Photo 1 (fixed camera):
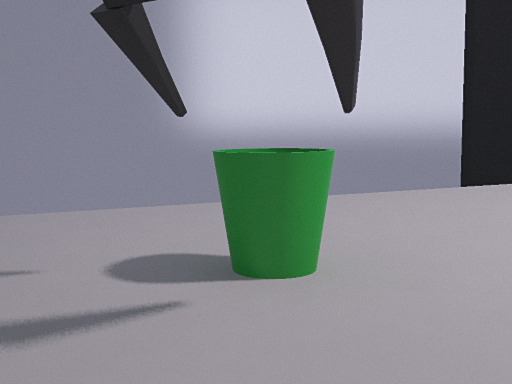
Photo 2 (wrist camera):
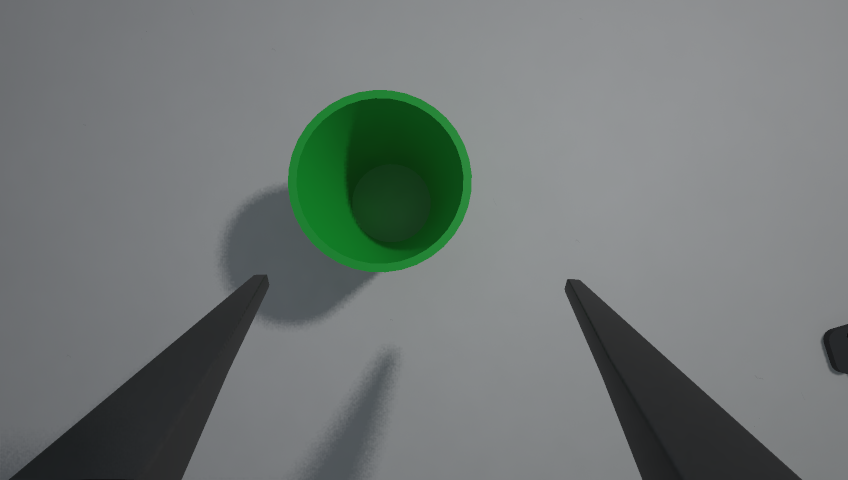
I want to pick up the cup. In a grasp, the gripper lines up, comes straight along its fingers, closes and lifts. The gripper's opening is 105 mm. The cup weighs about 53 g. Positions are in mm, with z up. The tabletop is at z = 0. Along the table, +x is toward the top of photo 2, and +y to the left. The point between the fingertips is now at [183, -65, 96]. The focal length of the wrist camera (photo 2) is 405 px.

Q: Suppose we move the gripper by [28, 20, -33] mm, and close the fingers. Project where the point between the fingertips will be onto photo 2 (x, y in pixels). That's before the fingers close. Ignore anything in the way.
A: [371, 212]

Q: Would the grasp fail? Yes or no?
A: No
